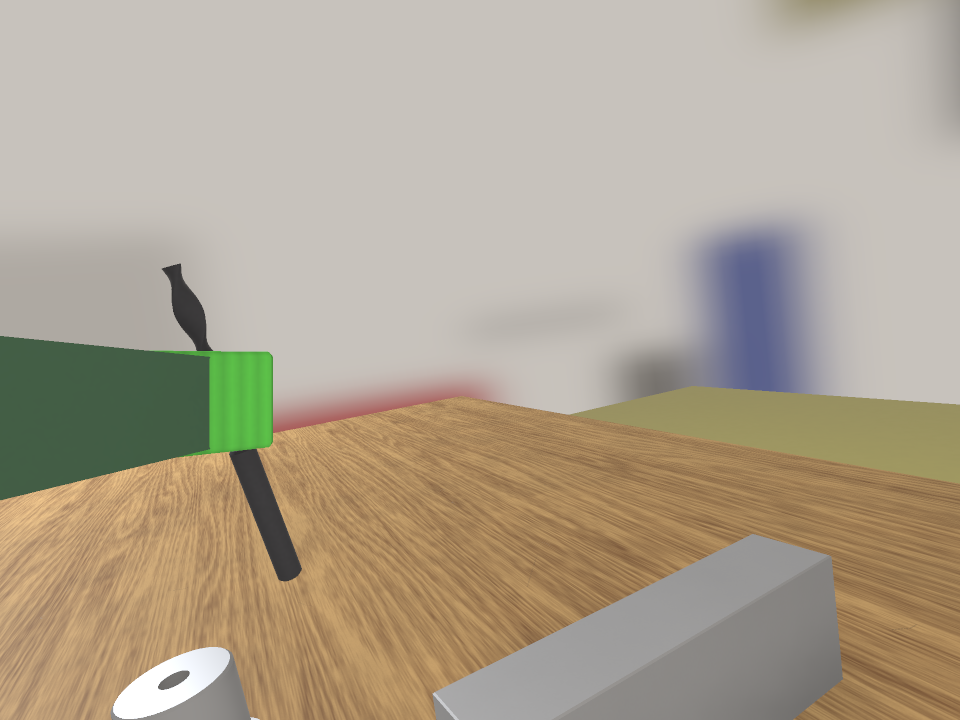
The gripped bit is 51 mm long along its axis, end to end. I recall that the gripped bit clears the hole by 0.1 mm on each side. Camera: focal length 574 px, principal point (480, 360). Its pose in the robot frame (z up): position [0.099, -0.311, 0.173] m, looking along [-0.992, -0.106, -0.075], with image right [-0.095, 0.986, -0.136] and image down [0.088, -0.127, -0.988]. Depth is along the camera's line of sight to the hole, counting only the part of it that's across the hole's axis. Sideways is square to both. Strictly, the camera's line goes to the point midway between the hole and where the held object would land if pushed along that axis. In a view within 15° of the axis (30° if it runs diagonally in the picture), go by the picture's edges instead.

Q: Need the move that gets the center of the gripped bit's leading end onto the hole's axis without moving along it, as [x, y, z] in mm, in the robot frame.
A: [12.9, -13.8, -1.5]
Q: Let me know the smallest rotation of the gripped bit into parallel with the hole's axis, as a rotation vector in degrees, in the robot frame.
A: [-1, -9, -1]
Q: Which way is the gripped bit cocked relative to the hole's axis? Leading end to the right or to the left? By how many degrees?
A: 6° right
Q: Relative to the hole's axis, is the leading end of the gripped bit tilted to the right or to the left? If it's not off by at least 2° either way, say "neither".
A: Right
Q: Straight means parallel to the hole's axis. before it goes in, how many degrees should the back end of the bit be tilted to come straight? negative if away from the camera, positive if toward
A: -7°
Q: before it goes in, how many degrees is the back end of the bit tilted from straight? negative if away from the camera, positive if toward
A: +7°
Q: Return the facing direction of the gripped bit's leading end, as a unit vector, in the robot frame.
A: [-0.18, 0.10, -0.98]
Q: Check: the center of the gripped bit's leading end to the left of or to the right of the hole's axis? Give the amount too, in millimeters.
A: 18.7 mm right
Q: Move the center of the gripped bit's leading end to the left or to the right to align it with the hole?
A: Left
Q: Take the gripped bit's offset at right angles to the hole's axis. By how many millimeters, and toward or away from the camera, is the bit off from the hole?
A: 2.7 mm away from the camera.
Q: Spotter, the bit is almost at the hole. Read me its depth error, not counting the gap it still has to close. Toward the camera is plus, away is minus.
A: -2.7 mm
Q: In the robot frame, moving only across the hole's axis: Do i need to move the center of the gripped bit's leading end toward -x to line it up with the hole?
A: No
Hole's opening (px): (174, 679)
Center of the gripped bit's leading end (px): (290, 575)
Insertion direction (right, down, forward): [0.22, 0.97, 0.09]
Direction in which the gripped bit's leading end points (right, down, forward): [0.25, 0.94, 0.25]
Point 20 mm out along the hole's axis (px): (135, 547)
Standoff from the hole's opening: 6.8 mm
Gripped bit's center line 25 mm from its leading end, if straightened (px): (250, 425)
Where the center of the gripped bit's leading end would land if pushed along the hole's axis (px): (301, 614)
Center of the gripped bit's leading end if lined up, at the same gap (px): (161, 635)
